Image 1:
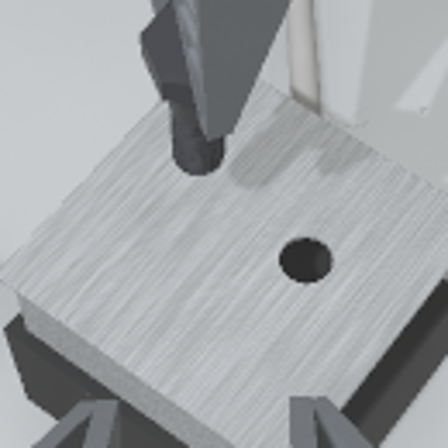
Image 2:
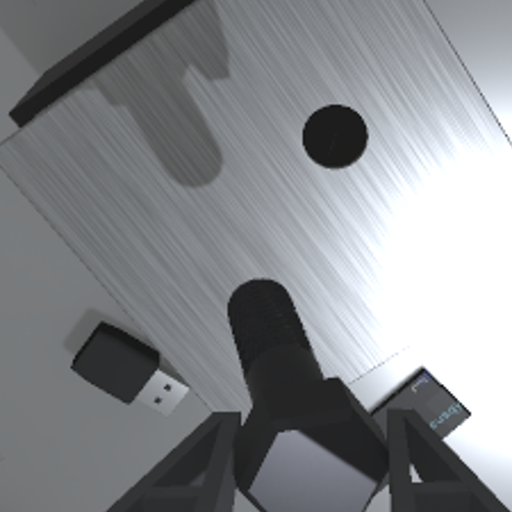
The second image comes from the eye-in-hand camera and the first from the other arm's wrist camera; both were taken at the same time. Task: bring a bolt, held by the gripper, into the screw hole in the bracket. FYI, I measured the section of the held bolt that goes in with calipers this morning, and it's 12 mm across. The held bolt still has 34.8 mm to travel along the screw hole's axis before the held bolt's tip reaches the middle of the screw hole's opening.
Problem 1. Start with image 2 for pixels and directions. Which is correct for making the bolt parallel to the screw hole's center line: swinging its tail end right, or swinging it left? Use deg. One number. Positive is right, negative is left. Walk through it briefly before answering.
Tip at (259, 307)
50 mm back along its center line: (314, 466)
If it were straight, that would be at (263, 460)
The difference has a component of 49.0 px right
At about 7.49 px/mm, that's 49.0 / 7.49 = 6.5 mm
Its tail end leans asin(6.5 / 50) = 7° that way, so its tip points left
Answer: -7
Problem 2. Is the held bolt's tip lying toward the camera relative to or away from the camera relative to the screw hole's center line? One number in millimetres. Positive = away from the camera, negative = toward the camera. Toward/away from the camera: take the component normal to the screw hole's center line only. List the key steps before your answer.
Image 2: tip at (259, 307), screw hole at (335, 137)
Image 1: tip at (199, 153), screw hole at (306, 259)
Let g be the gap along the axis, d the offset away from image 2's camera, and s the offset to the right in image 2
s ≈ -18.6 mm
In image 2 it looks 24.5 mm out along the axis: 0.27 g + 0.95 d + 0.16 s = 24.5
In image 1 it looks 21.5 mm out along the axis: 0.47 g - 0.46 d - 0.75 s = 21.5
Solving: g = 34.7 mm, d = 19.1 mm
Answer: 19.1
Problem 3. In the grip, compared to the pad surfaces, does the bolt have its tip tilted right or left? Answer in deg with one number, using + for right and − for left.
-13
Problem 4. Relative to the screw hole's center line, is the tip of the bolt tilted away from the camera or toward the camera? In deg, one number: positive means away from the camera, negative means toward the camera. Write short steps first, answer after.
Tip at (259, 307)
50 mm back along its center line: (314, 466)
If it were straight, that would be at (263, 460)
The difference has a component of 15.6 px away from the camera
At about 6.35 px/mm, that's 15.6 / 6.35 = 2.5 mm
Its tail end leans asin(2.5 / 50) = 3° that way, so its tip points toward the camera
Answer: -3
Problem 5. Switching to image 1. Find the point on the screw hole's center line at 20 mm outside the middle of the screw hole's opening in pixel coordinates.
(309, 218)
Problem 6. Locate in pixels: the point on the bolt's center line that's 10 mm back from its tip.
(198, 134)
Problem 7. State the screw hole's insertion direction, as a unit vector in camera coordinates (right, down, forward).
[-0.03, 0.47, 0.88]
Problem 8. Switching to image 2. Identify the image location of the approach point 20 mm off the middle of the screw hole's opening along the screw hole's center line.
(343, 165)
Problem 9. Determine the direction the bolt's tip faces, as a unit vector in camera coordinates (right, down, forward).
[-0.24, -0.43, 0.87]
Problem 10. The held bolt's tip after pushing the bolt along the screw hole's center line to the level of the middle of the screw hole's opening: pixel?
(257, 239)
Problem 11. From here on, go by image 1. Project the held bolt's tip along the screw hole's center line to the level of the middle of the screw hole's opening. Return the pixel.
(202, 228)
